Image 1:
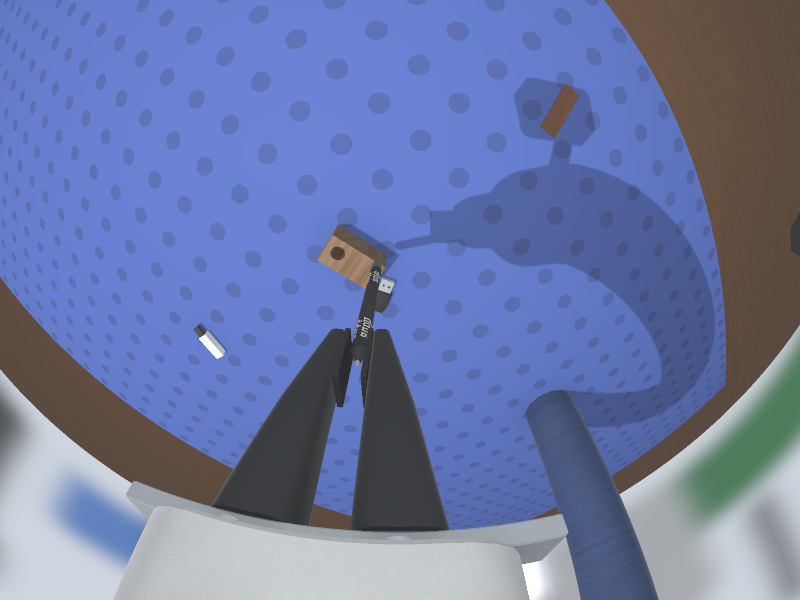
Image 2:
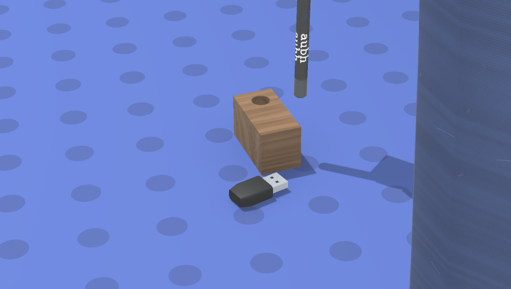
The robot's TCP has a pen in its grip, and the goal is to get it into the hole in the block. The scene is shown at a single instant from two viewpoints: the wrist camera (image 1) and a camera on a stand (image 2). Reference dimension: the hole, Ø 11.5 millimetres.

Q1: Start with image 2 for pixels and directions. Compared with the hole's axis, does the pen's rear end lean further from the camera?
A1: Yes
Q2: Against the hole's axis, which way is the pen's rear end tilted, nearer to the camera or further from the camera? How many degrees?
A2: 6.1 degrees further
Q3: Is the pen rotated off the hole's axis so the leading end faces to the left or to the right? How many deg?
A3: 1.6 degrees left
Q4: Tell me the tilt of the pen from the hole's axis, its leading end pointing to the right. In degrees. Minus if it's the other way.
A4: -1.6
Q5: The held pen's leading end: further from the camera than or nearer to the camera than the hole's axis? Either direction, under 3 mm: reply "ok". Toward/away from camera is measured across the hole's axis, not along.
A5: Nearer
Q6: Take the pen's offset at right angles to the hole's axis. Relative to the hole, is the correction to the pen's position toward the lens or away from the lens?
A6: Away from the lens
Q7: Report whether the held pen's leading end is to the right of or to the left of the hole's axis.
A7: Right
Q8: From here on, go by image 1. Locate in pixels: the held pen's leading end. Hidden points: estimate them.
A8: [377, 265]
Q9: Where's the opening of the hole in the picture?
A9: [337, 253]
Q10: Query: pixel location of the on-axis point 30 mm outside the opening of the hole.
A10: [331, 269]
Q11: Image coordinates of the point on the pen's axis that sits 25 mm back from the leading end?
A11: [374, 277]
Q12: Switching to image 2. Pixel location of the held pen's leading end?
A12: [300, 96]
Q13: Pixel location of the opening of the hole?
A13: [260, 100]
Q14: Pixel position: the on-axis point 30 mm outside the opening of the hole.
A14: [260, 57]
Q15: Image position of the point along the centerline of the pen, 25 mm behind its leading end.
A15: [301, 57]
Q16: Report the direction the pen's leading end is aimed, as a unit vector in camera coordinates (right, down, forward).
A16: [-0.02, 0.89, 0.45]
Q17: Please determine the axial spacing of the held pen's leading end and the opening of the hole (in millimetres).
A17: 15
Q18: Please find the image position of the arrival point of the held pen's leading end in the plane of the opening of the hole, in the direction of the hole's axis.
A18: [300, 117]
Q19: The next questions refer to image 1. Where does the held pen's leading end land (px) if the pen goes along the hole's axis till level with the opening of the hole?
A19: [377, 257]
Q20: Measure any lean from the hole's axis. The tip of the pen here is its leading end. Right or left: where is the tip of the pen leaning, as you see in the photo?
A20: right
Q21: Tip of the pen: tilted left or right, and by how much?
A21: Right by 3.5°
